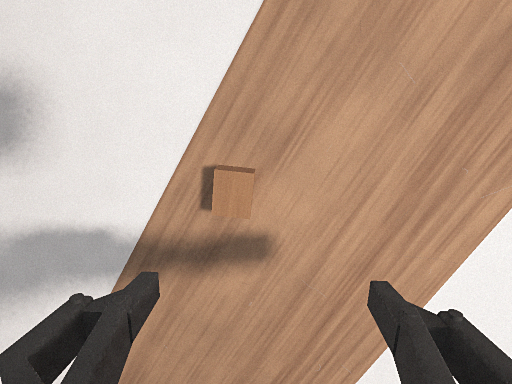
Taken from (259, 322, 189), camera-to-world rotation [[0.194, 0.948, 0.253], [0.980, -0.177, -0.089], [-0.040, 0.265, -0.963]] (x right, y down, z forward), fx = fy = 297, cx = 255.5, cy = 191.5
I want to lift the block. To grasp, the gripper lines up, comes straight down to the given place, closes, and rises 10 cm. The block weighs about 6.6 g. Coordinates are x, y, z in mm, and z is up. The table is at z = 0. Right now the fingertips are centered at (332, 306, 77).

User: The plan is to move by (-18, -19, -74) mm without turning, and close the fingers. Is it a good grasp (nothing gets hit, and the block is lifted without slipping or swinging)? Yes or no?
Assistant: Yes

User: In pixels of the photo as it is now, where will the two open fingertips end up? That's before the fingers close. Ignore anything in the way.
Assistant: (164, 202) and (300, 206)

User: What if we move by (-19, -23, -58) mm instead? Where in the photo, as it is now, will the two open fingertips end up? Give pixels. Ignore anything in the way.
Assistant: (149, 210) and (296, 215)

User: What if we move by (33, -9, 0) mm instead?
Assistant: (159, 349) and (355, 358)

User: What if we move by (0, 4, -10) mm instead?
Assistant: (174, 271) and (369, 279)

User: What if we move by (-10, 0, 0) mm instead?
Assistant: (153, 263) and (367, 271)

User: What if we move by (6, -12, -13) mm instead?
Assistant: (147, 284) and (335, 291)

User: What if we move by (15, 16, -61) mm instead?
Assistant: (222, 248) and (364, 253)
